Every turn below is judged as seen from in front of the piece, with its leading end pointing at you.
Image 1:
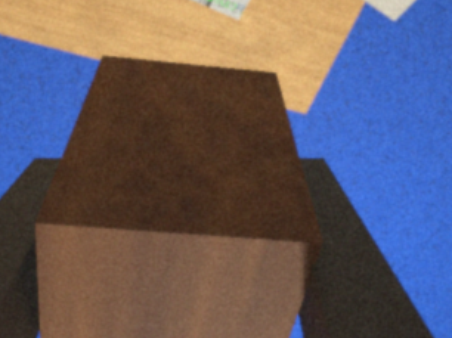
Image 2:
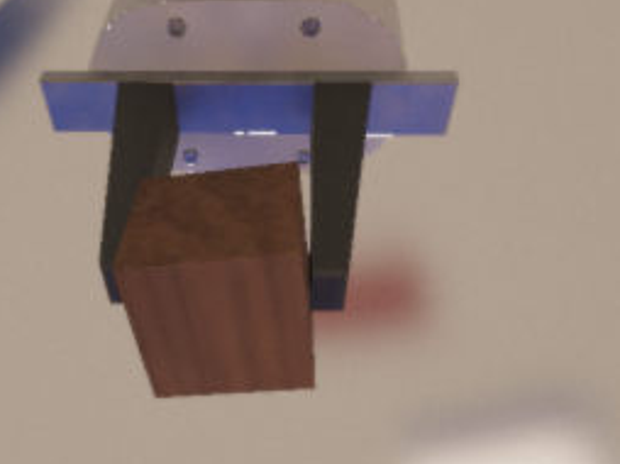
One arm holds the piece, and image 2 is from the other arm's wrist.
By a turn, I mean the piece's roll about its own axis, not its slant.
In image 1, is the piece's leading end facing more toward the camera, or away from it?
away

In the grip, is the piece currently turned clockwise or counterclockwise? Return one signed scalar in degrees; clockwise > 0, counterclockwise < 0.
-7.6

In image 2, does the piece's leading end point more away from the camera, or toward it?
toward
